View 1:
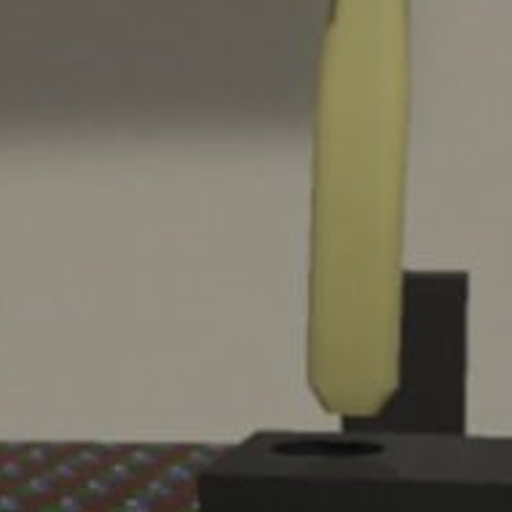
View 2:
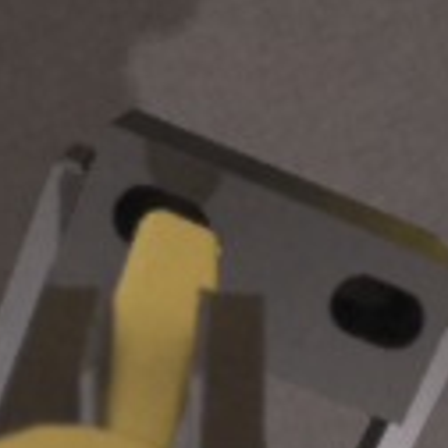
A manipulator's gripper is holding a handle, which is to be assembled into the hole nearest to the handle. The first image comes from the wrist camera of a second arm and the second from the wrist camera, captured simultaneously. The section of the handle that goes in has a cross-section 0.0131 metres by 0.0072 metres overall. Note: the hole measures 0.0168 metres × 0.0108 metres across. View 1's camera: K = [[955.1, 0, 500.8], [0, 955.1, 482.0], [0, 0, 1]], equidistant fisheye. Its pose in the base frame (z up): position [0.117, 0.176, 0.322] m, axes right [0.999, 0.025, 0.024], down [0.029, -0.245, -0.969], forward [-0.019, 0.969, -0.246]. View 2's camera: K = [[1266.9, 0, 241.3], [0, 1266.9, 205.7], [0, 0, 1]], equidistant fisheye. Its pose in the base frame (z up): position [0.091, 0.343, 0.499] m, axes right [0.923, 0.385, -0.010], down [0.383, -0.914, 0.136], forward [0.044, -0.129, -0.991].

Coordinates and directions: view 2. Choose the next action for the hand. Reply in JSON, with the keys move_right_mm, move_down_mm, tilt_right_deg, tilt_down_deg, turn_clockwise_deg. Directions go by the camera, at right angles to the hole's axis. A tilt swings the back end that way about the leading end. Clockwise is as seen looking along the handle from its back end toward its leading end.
{"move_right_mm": -3.3, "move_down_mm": -1.1, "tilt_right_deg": -1, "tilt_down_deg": -4, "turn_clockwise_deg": -2}

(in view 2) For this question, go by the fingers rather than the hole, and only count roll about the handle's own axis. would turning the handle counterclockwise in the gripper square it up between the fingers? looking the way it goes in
yes
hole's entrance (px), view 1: [327, 448]
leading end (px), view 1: [351, 411]
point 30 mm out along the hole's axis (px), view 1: [327, 238]
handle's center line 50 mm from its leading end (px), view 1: [365, 56]
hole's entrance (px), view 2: [160, 223]
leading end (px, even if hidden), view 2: [179, 235]
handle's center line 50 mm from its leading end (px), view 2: [161, 327]
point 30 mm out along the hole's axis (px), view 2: [146, 255]
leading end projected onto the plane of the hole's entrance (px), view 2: [181, 230]
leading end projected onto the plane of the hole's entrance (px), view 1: [351, 448]

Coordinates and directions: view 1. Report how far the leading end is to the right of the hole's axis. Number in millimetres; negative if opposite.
3.5

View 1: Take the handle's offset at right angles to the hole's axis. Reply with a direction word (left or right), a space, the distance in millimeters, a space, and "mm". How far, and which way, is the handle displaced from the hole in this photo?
right 3.5 mm
